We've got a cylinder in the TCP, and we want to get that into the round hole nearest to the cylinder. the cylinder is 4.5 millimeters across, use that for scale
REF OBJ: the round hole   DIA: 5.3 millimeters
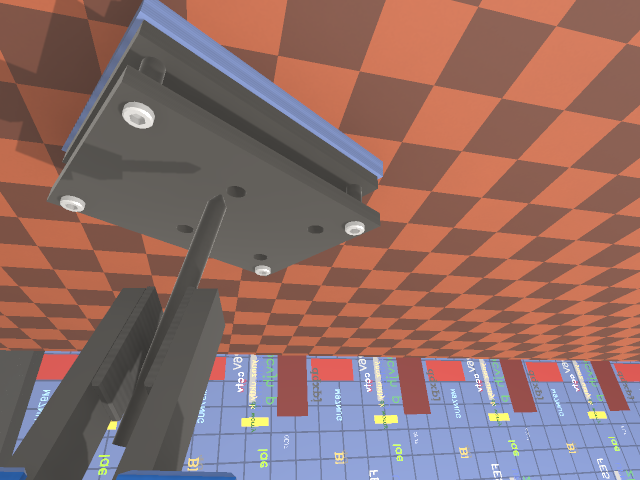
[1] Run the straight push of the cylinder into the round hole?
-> No. Swing the cylinder's rear end 10° to the right and 3° toward the viewer, pivoting on its tip. Shift the cylinder 3.6 mm to the right and 8.9 mm away from the viewer. Then push it straight in.

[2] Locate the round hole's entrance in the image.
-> [236, 191]

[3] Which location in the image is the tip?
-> [220, 195]

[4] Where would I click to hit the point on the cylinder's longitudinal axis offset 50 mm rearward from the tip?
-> [132, 426]

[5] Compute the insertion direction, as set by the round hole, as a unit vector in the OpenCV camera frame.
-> [0.02, -0.89, 0.46]

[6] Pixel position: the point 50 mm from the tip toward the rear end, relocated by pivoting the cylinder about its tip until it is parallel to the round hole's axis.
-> [182, 432]

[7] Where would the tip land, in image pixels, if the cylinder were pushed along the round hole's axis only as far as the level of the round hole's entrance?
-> [224, 169]

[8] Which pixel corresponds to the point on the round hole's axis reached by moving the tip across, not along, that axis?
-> [232, 216]
